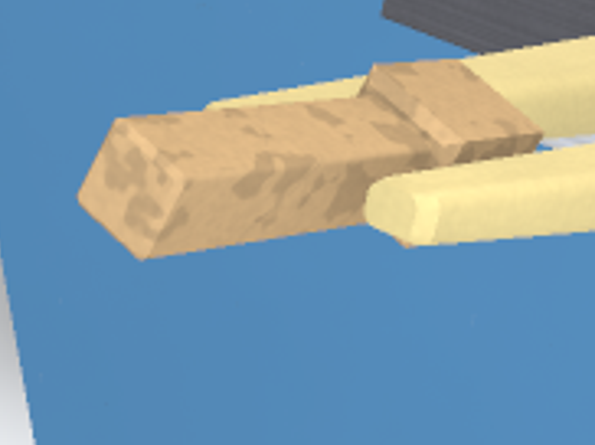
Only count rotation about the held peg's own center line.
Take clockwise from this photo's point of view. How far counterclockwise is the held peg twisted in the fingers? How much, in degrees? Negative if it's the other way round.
-17.4
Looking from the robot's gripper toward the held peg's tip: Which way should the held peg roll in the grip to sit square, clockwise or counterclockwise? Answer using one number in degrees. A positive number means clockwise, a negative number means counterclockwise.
17.4
